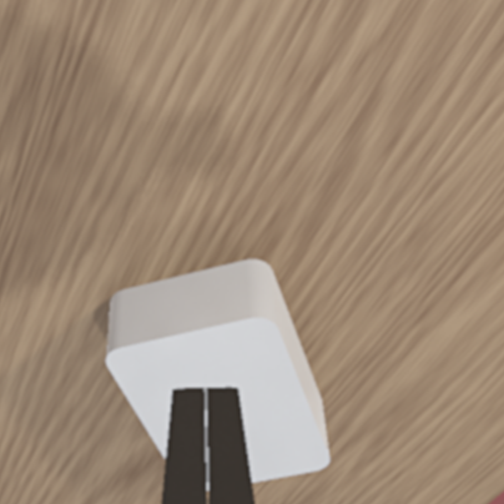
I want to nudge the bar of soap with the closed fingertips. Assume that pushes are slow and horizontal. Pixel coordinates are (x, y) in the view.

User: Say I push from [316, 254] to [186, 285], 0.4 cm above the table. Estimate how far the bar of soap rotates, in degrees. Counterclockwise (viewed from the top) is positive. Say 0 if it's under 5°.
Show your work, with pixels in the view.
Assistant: In the view, it goes mostly left.
The center of mass is at [223, 384]. Projected to the push's height, it's at [222, 365].
The push's line passes above the center of mass.
Pushing left, above the center of mass, turns it counterclockwise.
Answer: 29
